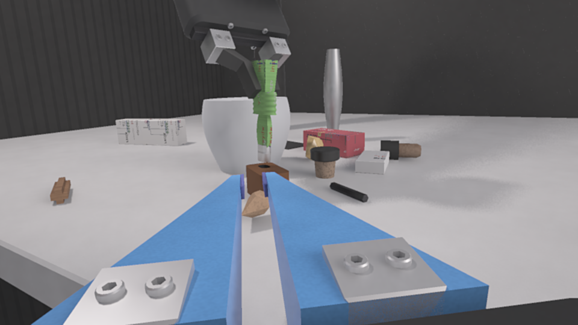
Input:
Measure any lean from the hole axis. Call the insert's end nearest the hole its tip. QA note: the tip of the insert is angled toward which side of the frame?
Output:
Left
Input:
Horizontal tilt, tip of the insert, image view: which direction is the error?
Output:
Left
